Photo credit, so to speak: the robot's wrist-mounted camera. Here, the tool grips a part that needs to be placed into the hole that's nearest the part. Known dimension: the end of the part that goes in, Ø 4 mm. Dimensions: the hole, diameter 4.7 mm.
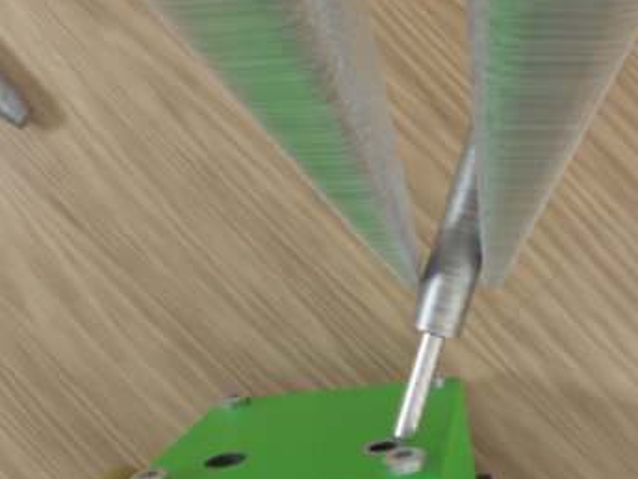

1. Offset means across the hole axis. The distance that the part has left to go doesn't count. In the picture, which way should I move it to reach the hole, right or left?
left
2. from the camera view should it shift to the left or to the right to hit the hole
to the left
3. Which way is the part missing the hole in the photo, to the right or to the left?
It's missing it to the right.
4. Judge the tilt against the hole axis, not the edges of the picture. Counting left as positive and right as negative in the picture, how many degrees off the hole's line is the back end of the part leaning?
-25°
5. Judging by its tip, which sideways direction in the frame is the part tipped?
Left
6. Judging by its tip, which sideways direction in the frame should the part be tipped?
Right
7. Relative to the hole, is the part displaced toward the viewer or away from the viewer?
Toward the viewer
